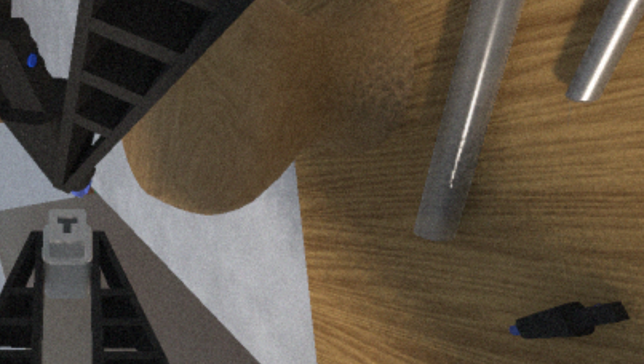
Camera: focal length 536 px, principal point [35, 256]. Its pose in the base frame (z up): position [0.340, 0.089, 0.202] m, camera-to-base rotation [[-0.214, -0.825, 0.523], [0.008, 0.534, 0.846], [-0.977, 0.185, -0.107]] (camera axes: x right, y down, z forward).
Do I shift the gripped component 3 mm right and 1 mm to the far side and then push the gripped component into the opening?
Not yet. That move goes the wrong way. Tilt the gripped component's back end 19 degrees right, pivoting on its tip. Twist it 28 degrees counterclockwise, as seen from its back end. Move the gripped component 3 mm left and 1 mm to the far side. Then guide it straight in.

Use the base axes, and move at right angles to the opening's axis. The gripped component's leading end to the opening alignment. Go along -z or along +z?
+z

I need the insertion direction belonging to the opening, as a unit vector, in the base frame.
[0.00, 1.00, -0.04]

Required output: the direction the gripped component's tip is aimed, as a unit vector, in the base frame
[-0.08, 0.93, -0.35]

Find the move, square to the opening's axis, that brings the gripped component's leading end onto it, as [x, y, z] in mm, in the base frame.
[1.7, 0.1, 2.7]
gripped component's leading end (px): [83, 194]
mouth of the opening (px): [67, 224]
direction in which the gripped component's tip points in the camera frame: [0.37, 0.50, 0.79]
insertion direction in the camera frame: [0.05, 0.53, 0.85]
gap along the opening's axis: 11 mm
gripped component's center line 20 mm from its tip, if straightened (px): [86, 117]
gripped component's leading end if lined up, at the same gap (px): [67, 190]
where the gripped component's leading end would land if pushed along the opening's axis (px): [81, 228]
